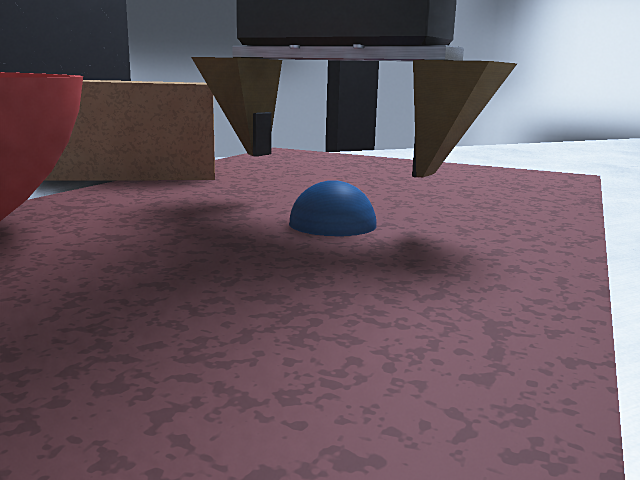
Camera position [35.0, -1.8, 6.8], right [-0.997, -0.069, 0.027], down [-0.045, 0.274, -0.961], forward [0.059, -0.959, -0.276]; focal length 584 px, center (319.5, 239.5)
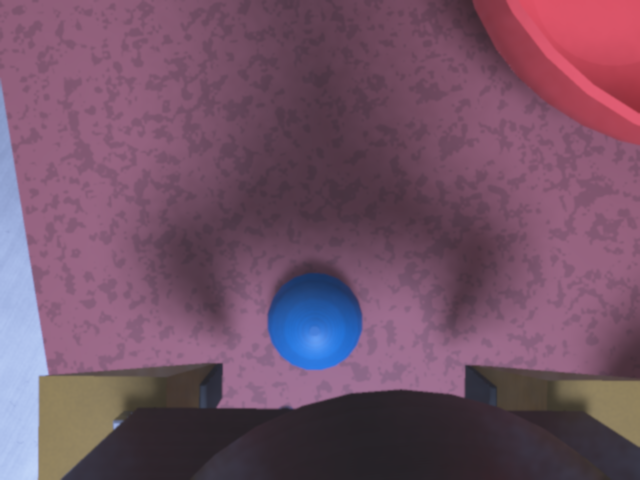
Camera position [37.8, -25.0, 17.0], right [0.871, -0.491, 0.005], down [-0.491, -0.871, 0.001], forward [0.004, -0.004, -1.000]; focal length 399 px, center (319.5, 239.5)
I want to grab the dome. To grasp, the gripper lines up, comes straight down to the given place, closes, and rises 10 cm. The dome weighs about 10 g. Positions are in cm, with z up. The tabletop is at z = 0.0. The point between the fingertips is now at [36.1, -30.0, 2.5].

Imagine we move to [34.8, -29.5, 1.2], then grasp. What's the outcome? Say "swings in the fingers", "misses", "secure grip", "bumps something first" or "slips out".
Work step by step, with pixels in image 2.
Open fingertips: [197, 374] and [418, 376]
Their height above the table: 1.2 cm
Way in: clear.
The fingers overlap it by 0.4 cm from their tips.
They meet a corner or a slope.
That's too steep for friction to hold.
Answer: slips out
